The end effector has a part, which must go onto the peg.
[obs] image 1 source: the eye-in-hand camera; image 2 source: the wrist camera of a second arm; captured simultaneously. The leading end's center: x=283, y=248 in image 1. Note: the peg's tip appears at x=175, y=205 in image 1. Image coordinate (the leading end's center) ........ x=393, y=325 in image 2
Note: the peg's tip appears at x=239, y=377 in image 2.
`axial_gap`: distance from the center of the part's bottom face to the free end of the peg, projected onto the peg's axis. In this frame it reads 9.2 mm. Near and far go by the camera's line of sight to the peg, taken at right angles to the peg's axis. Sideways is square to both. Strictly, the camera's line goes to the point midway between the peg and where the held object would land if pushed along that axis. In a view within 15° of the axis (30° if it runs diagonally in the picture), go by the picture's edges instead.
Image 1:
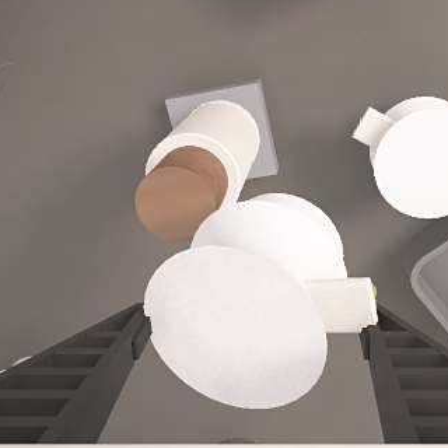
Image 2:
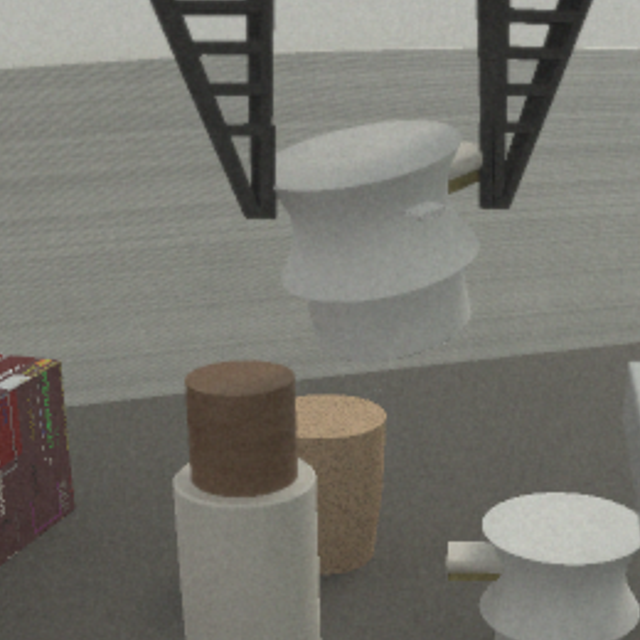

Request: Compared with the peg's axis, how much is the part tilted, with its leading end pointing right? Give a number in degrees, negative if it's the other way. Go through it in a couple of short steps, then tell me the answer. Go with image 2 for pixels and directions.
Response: Leading end at x=393, y=325
30 mm back along its center line: x=364, y=182
If it were straight, that would be at x=393, y=174
The difference has a component of 29.9 px left
At about 5.29 px/mm, that's 29.9 / 5.29 = 5.7 mm
Its rear end leans asin(5.7 / 30) = 11° that way, so its leading end points right
Final answer: +11
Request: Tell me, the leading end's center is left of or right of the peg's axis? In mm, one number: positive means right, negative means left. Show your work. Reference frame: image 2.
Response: Leading end at x=393, y=325, peg at x=239, y=377
Gap along the axis ≈ 9.2 mm
Pushed straight on, it lands at x=393, y=369
Its miss has a component of 153.7 px right
Scale that way ≈ 5.06 px/mm
Offset = 153.7 / 5.06 = 30.4 mm
Final answer: +30.4
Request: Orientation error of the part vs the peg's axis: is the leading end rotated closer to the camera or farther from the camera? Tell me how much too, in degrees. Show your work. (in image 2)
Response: If it were straight, the part would be seen about 74° from end-on
It's seen about 66° from end-on
Its rear end leans 74 - 66 = 8° closer to the camera, so its leading end points farther from the camera
Final answer: farther, 8°
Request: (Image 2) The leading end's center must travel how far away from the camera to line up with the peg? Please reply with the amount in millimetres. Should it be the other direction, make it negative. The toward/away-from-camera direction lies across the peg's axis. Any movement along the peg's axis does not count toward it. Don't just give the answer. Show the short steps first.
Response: Image 2: leading end at x=393, y=325, peg at x=239, y=377
Image 1: leading end at x=283, y=248, peg at x=175, y=205
Let g be the gap along the axis, d the offset away from image 2's camera, and s the offset to the right in image 2
s ≈ 30.3 mm
In image 2 it looks 9.0 mm out along the axis: 0.95 g + 0.32 d - 0.02 s = 9.0
In image 1 it looks -5.9 mm out along the axis: 0.43 g - 0.87 d - 0.23 s = -5.9
Solving: g = 9.0 mm, d = 3.2 mm
Final answer: -3.2
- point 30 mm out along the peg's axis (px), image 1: x=141, y=254
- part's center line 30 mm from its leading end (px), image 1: x=242, y=315
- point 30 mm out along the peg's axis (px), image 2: x=234, y=227
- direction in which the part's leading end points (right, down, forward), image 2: [0.17, 0.86, 0.48]
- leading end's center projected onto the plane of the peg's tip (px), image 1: x=286, y=234
